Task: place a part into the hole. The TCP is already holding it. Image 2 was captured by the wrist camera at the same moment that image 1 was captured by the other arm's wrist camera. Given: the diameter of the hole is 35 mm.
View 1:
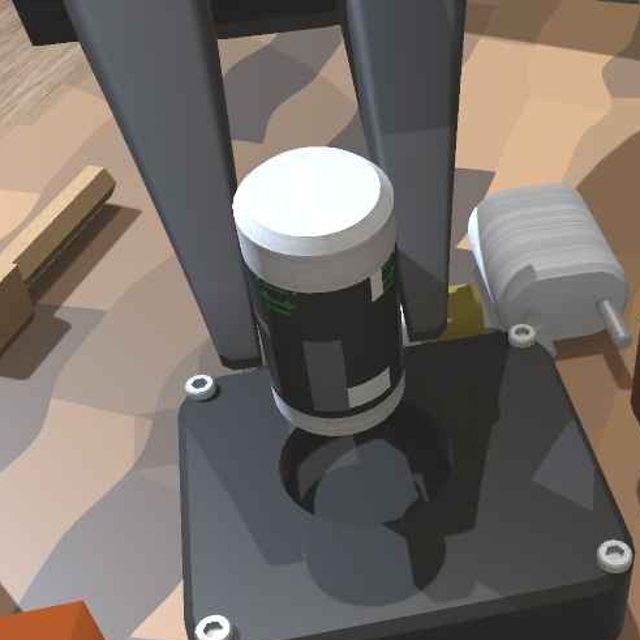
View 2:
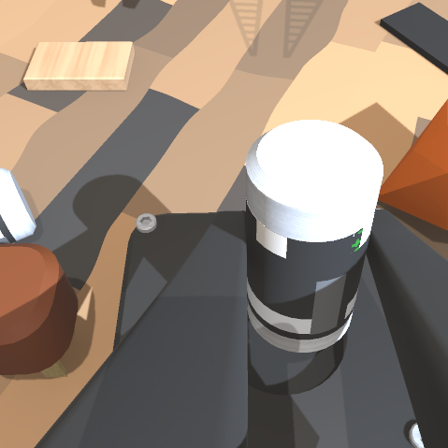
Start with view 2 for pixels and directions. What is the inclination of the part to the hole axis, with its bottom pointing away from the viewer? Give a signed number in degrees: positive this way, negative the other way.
-8
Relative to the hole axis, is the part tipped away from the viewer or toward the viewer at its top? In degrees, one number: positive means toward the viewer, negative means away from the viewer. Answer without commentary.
-8
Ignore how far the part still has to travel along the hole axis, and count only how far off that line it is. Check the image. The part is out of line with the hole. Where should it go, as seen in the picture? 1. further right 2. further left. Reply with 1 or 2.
2
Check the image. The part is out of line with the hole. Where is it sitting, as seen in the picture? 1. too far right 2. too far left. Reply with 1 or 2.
1
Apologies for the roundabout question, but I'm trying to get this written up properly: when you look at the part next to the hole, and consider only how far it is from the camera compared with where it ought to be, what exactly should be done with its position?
Move it farther from the camera
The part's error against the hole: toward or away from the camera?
Toward
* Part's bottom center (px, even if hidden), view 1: [340, 389]
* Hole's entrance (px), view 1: [366, 457]
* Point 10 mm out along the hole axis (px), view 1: [362, 422]
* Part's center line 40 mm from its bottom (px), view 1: [318, 232]
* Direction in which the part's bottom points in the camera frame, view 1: [0.01, 0.62, 0.78]
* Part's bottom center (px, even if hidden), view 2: [298, 310]
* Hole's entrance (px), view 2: [282, 329]
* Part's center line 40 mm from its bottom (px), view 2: [311, 190]
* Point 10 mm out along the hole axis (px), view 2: [283, 312]
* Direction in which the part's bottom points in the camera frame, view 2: [0.00, 0.72, 0.69]
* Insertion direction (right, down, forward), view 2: [0.01, 0.62, 0.79]
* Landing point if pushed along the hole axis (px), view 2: [295, 338]
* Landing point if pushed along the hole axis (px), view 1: [348, 450]
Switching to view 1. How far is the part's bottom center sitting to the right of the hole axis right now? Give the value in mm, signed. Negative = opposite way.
-3.4
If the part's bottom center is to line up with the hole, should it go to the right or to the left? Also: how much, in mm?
Right, 3.4 mm
